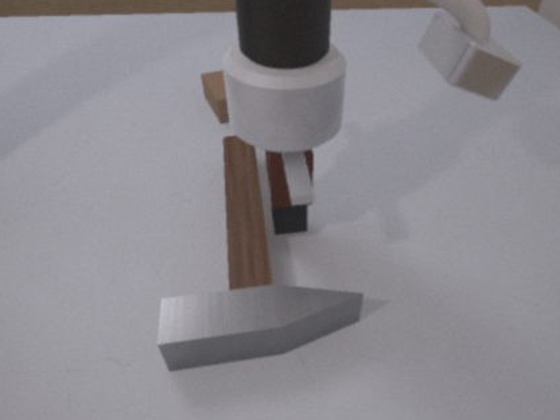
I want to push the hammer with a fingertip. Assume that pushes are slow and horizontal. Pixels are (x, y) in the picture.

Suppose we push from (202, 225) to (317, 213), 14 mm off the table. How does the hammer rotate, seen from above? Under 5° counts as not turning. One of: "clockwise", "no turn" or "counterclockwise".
clockwise
